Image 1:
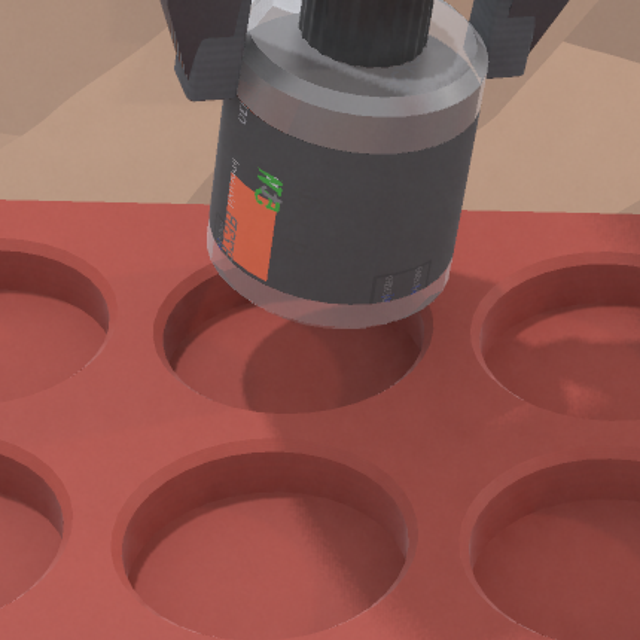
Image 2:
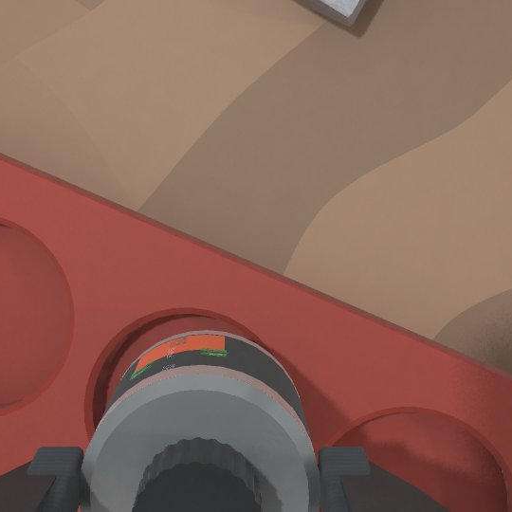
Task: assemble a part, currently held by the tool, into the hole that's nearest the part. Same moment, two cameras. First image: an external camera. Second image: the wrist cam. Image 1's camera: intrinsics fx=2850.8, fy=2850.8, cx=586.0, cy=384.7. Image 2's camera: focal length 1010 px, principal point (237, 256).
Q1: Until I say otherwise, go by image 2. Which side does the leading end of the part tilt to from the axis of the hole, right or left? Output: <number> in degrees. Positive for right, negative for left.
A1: -8

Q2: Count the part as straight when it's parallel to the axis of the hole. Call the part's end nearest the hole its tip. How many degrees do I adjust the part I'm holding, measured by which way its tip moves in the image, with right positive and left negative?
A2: 8°

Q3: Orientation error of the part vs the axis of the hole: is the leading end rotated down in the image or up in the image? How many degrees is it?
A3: Up, 4°

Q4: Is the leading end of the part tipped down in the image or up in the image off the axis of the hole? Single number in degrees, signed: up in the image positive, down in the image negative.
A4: 4

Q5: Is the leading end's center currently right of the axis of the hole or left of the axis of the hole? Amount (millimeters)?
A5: Right, 5.9 mm

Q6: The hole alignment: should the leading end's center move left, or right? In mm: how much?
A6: Left, 5.9 mm

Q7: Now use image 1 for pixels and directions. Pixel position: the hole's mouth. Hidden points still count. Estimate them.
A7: (293, 326)

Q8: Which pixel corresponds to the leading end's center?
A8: (327, 261)

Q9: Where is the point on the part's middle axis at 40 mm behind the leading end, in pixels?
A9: (361, 41)

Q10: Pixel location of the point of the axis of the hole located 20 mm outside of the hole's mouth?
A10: (288, 220)

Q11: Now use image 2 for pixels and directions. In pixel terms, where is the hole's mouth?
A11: (186, 412)

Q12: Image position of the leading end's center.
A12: (206, 423)

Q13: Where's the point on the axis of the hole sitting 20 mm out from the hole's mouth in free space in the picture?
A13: (166, 434)

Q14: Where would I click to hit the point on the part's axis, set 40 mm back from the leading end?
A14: (199, 493)

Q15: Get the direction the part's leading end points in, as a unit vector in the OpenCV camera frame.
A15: [0.00, -0.10, 0.99]

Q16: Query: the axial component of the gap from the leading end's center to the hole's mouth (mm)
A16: 10.7 mm

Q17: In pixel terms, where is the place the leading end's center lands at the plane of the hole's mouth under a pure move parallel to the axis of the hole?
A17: (215, 412)

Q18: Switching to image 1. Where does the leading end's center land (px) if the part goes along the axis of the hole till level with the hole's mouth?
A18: (329, 317)
